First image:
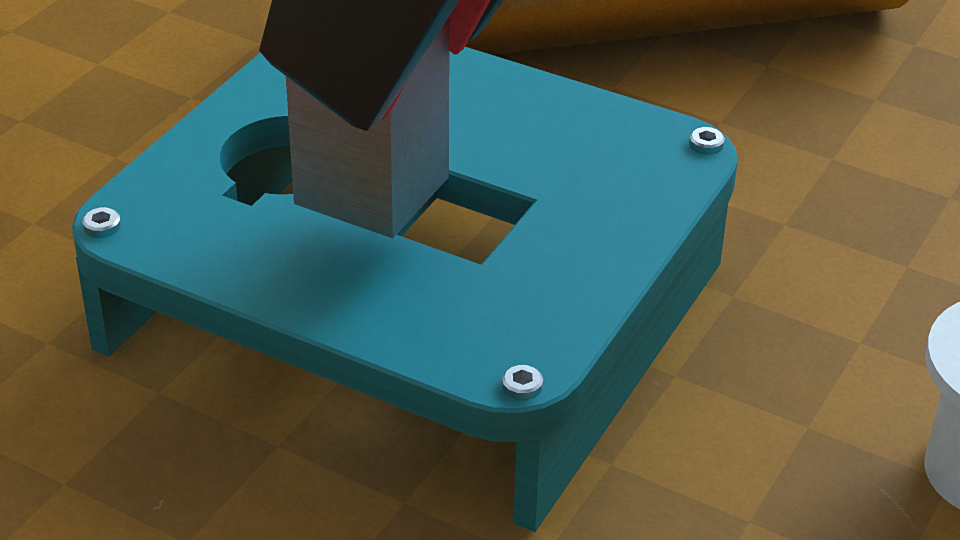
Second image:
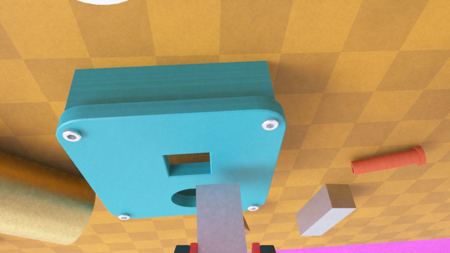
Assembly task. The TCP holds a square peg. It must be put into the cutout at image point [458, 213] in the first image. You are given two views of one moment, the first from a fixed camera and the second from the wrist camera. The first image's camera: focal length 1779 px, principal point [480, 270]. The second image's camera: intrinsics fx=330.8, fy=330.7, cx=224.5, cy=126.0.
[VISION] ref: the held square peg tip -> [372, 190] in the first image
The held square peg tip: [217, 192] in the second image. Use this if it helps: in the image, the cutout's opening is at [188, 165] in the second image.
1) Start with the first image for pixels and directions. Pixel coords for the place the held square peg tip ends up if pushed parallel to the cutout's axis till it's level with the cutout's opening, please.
[373, 235]
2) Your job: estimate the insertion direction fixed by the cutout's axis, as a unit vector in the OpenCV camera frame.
[-0.01, 0.77, 0.64]
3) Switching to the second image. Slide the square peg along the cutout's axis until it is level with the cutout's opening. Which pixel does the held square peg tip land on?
[216, 174]
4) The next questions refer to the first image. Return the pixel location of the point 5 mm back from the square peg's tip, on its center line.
[371, 158]
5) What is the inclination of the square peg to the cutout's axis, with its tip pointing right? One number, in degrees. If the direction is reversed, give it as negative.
0
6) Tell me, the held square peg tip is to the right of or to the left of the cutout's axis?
Left
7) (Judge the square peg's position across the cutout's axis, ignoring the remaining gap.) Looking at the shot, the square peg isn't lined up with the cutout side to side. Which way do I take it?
Right
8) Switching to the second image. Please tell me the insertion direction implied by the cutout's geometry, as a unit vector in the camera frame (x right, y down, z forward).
[-0.08, -0.81, 0.59]
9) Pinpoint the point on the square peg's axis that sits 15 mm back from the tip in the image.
[221, 237]
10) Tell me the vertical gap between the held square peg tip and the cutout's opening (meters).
0.007 m
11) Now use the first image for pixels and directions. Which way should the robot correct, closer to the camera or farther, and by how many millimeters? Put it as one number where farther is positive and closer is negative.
+4 mm
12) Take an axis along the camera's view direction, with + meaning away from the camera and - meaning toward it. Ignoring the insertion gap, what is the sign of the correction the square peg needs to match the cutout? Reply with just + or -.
+
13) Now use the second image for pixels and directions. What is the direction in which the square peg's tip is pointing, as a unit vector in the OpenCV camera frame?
[-0.08, -0.81, 0.59]
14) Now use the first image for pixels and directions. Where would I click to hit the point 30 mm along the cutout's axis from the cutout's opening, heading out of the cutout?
[459, 13]
